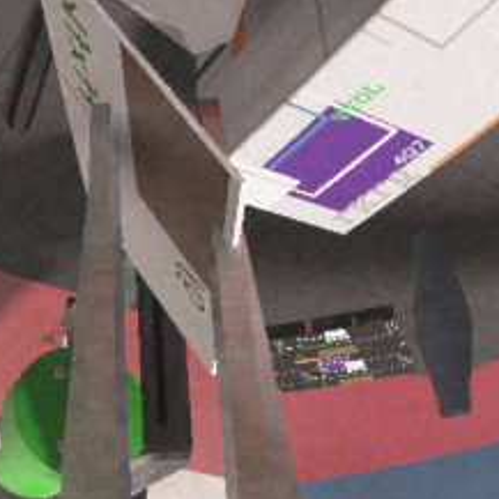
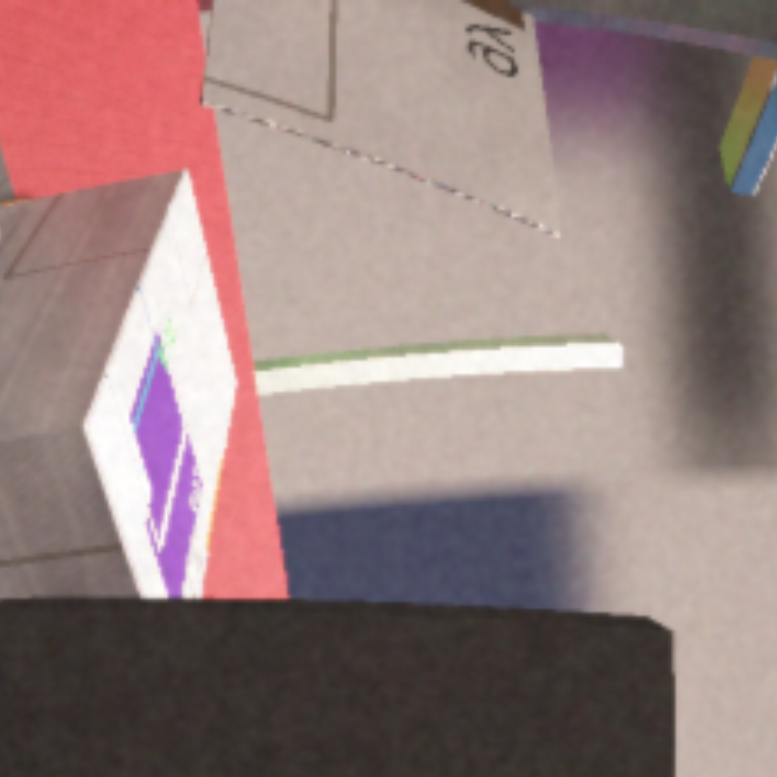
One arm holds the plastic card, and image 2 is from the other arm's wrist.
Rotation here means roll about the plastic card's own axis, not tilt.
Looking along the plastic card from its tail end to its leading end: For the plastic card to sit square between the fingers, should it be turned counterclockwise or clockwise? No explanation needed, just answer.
clockwise
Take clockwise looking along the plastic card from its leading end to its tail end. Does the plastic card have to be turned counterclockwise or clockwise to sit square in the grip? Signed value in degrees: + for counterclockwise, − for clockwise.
29.8
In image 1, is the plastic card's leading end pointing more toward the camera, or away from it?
away
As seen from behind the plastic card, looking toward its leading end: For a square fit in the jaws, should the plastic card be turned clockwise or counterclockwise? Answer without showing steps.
clockwise
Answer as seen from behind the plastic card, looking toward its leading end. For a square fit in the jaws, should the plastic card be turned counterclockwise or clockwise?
clockwise
